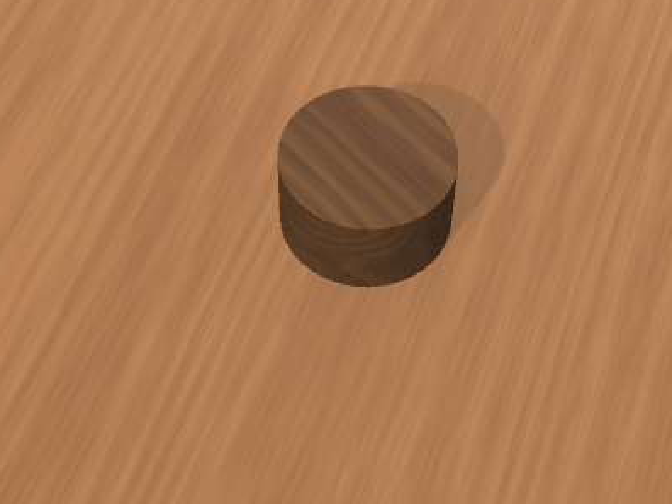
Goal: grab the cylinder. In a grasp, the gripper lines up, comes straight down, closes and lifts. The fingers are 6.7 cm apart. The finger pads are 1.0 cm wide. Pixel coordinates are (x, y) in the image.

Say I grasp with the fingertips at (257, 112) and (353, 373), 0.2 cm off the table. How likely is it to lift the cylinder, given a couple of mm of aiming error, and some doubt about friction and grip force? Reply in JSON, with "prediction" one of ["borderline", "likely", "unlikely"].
{"prediction": "borderline"}
